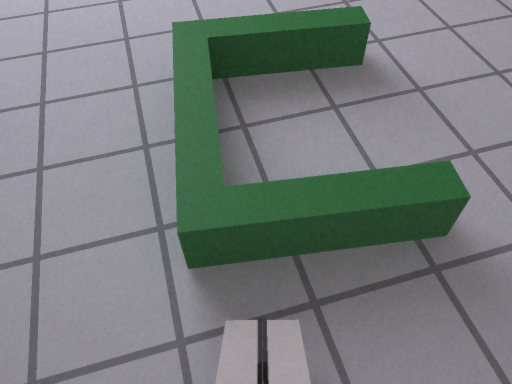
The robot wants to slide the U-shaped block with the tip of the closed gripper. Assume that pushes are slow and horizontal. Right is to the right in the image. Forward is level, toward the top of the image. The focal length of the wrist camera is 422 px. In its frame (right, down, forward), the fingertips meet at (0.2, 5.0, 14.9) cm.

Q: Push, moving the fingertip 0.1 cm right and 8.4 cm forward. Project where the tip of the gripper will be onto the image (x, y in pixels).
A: (263, 159)

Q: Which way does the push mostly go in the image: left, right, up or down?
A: up

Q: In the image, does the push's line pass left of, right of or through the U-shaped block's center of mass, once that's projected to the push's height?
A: Through it

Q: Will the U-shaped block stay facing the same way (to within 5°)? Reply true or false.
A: true
